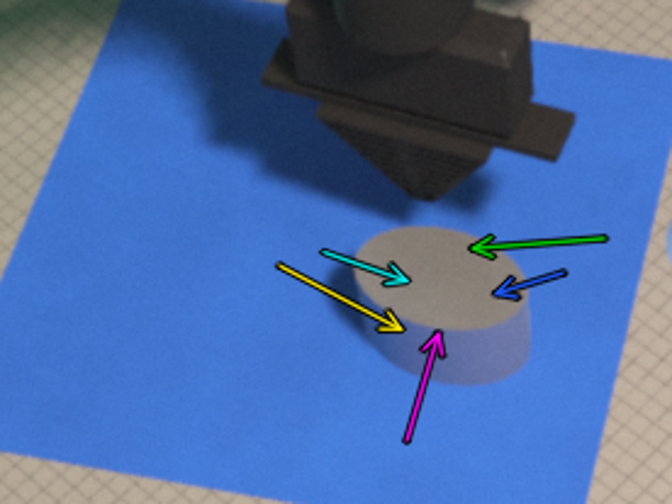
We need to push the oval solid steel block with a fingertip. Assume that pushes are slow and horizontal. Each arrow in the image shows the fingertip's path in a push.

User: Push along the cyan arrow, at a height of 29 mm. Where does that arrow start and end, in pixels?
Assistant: From (323, 251) to (406, 281)

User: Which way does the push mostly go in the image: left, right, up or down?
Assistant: right

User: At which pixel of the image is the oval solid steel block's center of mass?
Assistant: (443, 306)

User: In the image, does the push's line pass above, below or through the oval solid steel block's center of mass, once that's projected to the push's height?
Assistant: Through it

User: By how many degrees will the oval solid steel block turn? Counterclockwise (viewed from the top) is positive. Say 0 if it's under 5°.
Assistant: 0
